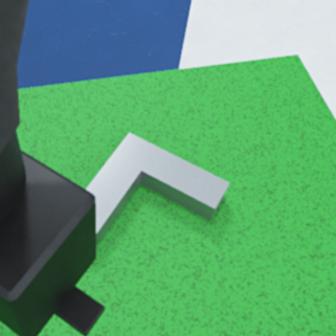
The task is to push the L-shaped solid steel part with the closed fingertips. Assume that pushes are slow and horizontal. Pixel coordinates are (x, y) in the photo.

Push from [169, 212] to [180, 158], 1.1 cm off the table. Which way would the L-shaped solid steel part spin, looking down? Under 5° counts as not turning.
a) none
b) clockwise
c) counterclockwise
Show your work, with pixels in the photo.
In the photo, it goes mostly up.
The center of mass is at [140, 185].
The push's line passes right of the center of mass.
Pushing up, right of the center of mass, turns it counterclockwise.
Answer: c
